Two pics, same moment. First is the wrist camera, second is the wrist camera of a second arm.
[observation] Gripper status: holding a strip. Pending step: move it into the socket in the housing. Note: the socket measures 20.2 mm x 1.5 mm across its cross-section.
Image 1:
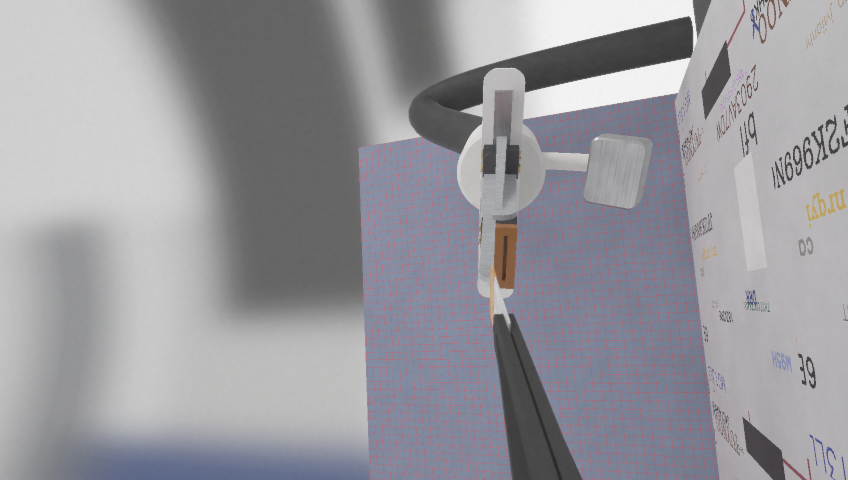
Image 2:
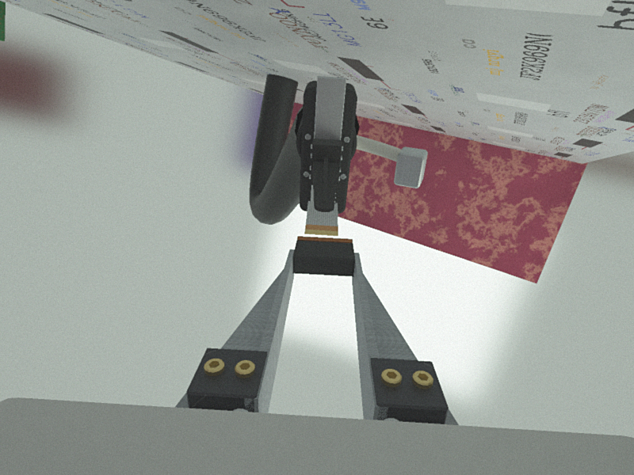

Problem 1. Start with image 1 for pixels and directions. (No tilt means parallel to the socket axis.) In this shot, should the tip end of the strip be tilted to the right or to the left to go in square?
It should be tilted to the right.
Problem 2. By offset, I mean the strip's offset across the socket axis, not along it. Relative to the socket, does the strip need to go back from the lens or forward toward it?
Forward toward the lens, 2.2 mm.
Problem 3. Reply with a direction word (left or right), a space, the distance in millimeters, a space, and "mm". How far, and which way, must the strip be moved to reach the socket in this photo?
right 4.9 mm
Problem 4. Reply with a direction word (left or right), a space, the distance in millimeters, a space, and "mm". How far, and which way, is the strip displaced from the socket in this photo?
left 4.9 mm
